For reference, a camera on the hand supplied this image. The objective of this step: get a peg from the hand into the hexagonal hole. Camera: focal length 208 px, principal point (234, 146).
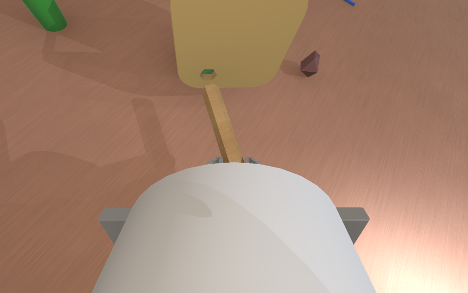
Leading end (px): (210, 89)
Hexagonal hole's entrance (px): (208, 75)
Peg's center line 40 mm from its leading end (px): (228, 146)
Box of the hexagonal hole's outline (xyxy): [199, 69, 216, 80]
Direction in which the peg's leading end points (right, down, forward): [-0.31, -0.92, 0.26]
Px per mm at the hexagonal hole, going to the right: 1.5
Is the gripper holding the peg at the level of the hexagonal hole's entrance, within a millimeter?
No
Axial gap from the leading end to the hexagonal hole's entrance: 11.4 mm
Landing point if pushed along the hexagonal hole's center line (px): (208, 75)
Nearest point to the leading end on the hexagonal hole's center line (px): (210, 89)
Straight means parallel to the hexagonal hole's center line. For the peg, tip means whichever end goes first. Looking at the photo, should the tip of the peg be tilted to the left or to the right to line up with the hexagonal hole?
To the right.
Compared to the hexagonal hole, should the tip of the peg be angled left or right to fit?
Right.
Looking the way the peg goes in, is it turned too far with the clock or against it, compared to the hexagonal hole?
Against it
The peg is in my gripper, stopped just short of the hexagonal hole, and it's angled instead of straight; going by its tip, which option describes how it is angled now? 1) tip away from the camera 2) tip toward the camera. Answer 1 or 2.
2
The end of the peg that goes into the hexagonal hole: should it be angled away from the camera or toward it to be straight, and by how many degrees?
Away from the camera, 5°
